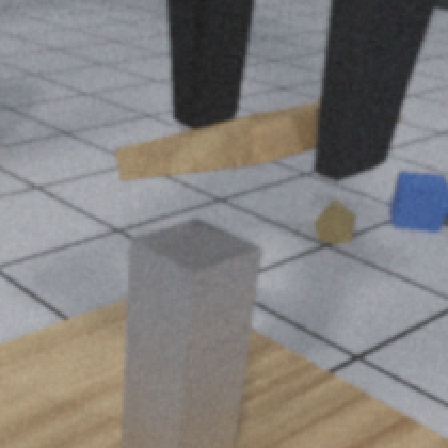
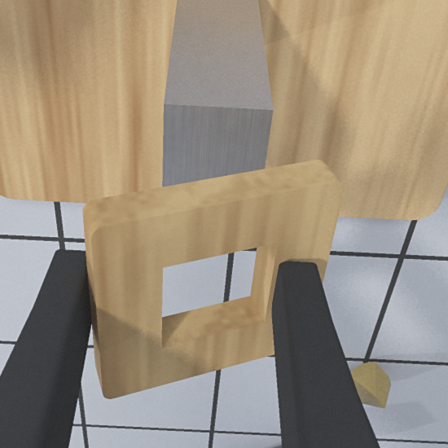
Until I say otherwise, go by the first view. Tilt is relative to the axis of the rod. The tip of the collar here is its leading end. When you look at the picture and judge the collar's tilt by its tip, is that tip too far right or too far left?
The tip is too far right.
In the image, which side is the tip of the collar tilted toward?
Right
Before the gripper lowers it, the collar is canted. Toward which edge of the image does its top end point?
Left
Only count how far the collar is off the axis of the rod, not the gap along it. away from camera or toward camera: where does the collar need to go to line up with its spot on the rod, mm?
toward camera, 9.2 mm
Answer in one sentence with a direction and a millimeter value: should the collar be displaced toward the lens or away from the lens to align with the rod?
It should be displaced 9.2 mm toward the lens.
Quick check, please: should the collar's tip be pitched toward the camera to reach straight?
No
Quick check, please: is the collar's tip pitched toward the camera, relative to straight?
Yes
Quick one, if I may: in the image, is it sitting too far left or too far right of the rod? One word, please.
right
